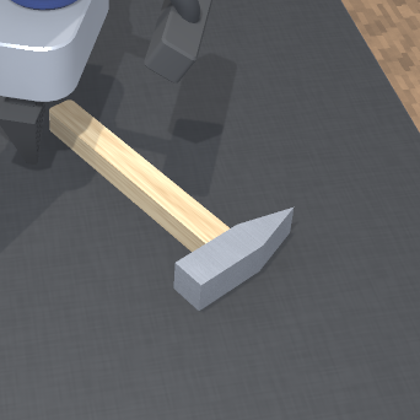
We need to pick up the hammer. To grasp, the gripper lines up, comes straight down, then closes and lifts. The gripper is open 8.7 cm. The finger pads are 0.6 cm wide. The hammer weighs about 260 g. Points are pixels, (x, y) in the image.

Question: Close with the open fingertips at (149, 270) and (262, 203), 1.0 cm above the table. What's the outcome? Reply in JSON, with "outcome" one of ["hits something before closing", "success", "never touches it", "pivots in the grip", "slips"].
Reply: {"outcome": "success"}
